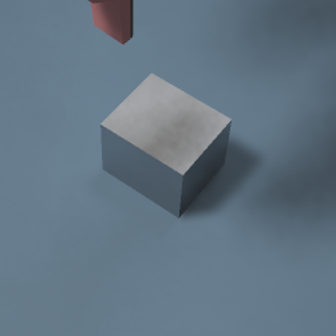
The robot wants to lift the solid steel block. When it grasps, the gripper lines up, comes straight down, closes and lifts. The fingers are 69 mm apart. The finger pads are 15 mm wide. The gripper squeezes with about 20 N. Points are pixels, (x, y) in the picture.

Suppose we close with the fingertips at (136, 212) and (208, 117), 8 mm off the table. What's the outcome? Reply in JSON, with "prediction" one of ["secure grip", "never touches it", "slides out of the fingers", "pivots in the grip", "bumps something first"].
{"prediction": "secure grip"}
